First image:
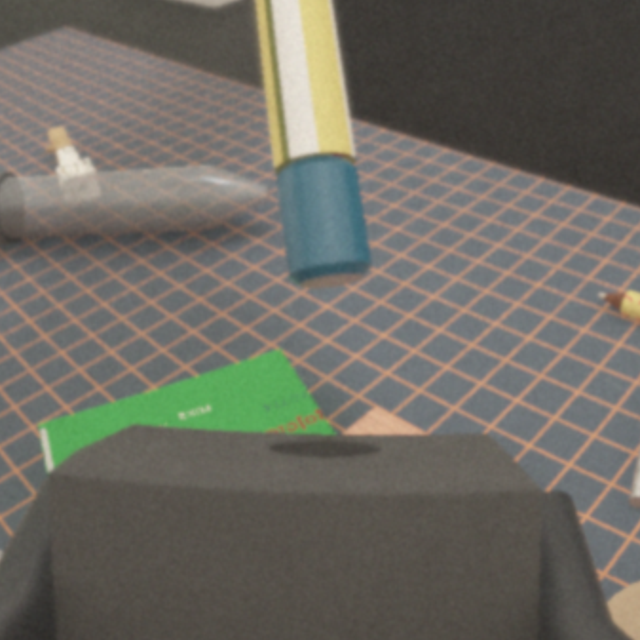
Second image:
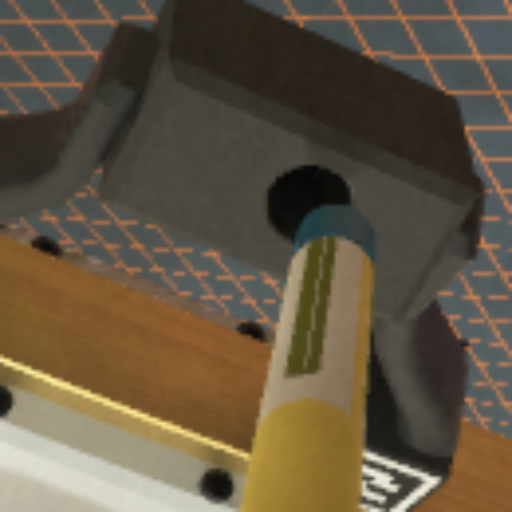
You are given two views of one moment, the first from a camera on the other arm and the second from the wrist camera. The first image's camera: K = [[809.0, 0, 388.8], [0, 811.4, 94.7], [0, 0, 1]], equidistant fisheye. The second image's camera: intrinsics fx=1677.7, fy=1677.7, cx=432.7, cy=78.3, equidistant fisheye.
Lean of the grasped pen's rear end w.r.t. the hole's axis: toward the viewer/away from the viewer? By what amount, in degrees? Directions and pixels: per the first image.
away, 9°
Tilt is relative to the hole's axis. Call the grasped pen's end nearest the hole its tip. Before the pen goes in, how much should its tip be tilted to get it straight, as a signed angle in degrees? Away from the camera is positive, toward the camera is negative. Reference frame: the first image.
+9°
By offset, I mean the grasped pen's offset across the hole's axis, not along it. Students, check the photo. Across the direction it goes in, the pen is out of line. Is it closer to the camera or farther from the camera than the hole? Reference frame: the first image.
Farther
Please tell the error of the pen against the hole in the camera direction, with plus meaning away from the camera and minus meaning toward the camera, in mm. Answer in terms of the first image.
+4.9 mm
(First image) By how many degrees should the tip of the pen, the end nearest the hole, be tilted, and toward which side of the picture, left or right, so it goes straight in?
9° to the left
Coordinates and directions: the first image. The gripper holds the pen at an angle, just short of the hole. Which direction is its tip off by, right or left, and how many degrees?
Right, 9 degrees
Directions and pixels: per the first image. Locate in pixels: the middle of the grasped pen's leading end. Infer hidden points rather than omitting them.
(332, 281)
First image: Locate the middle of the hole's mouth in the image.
(325, 446)
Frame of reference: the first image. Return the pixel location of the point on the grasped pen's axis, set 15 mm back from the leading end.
(311, 136)
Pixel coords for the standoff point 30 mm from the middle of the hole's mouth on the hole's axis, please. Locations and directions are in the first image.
(328, 119)
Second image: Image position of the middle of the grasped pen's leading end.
(336, 239)
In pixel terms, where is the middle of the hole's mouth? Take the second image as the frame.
(309, 205)
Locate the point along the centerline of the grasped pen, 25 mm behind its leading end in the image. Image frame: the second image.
(325, 325)
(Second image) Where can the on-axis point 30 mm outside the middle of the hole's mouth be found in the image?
(317, 352)
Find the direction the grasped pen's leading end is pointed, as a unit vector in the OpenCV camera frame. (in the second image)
[-0.01, -0.22, 0.98]
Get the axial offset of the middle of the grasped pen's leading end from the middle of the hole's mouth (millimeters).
15.2 mm
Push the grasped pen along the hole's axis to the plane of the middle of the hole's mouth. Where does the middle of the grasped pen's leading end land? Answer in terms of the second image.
(331, 171)
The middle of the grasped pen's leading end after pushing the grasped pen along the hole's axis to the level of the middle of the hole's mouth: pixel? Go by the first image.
(331, 438)
